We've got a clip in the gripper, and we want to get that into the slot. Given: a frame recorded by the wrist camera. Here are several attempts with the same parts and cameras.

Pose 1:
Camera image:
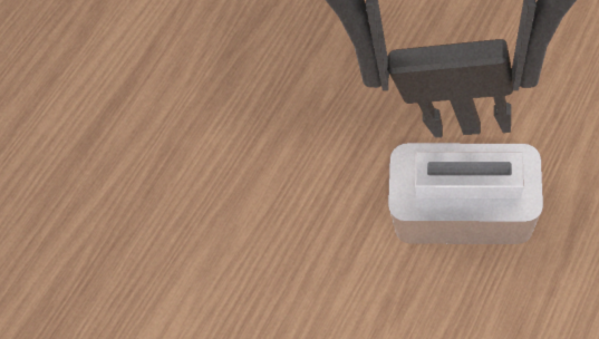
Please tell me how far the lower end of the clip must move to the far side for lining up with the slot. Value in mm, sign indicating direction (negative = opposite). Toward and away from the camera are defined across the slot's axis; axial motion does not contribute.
-8
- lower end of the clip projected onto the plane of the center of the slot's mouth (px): (471, 145)

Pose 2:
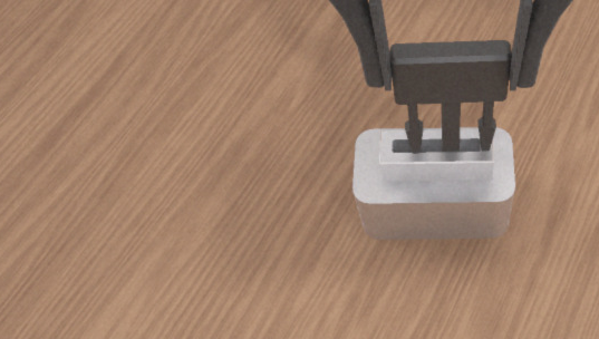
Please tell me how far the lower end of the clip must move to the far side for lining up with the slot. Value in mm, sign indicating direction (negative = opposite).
1
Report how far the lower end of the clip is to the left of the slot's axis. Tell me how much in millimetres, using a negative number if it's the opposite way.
-4
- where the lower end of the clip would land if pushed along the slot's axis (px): (450, 147)

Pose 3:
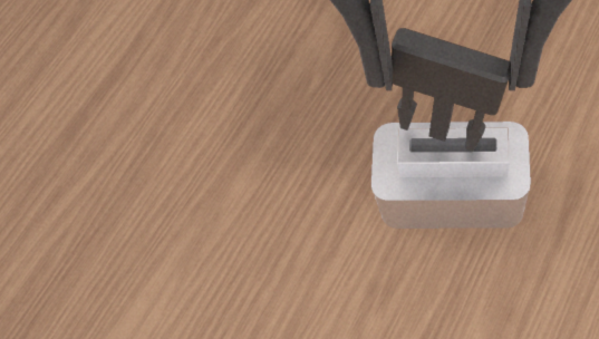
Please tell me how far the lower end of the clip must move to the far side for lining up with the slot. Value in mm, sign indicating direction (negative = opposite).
-2
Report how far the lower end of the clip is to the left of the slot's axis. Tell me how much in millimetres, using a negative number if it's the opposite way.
4
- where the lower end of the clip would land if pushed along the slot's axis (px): (438, 139)

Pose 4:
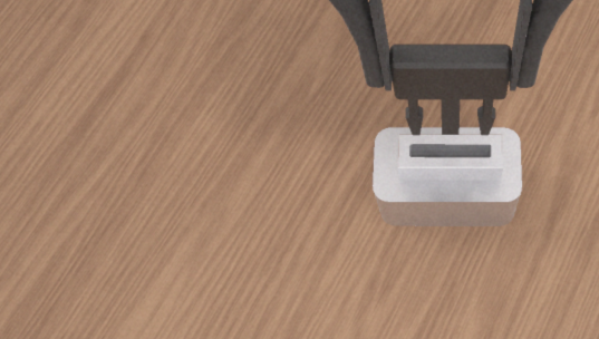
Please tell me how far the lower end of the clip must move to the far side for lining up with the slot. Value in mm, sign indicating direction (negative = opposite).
0
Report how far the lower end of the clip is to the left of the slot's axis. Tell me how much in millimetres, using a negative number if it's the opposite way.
0
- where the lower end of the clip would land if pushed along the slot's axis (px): (450, 150)

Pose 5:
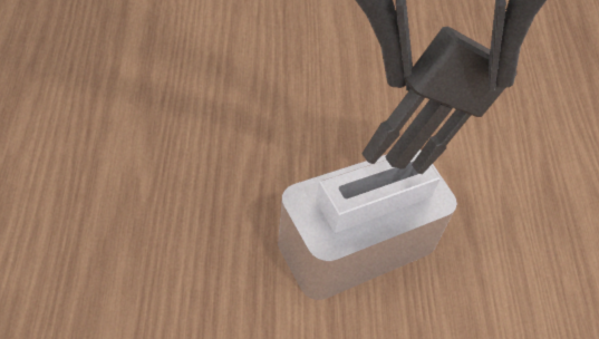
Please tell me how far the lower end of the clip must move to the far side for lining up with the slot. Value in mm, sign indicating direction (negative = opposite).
2
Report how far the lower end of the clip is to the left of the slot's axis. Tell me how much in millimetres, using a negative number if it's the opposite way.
-2
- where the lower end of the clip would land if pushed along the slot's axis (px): (386, 185)

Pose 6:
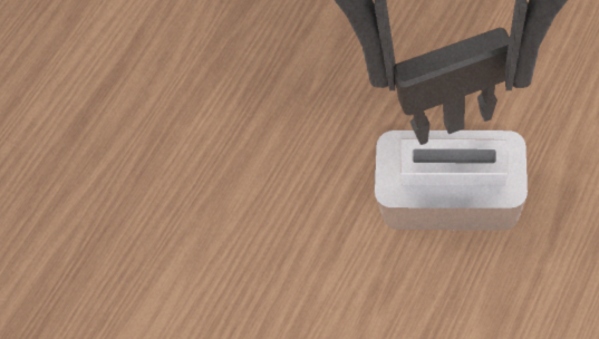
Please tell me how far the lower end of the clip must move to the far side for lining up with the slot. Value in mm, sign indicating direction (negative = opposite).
-5
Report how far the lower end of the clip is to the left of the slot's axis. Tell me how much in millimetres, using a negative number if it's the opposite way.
0
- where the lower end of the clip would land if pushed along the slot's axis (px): (453, 141)

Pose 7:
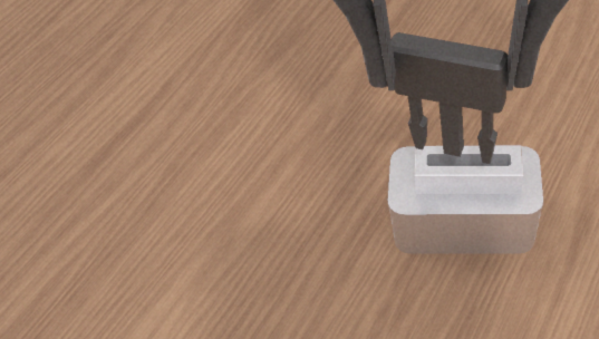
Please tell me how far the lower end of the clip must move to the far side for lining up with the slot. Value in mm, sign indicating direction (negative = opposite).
5
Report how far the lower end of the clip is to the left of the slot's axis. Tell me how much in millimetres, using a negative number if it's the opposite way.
5
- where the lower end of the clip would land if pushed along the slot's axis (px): (454, 172)

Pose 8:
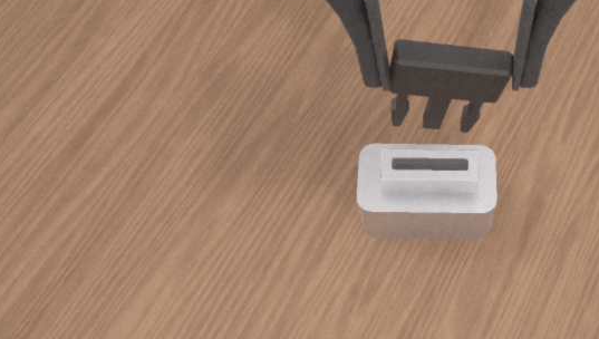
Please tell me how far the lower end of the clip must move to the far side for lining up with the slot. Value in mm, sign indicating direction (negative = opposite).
2
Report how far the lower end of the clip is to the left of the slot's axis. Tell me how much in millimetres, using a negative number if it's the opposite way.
0
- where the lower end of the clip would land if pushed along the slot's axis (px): (430, 169)
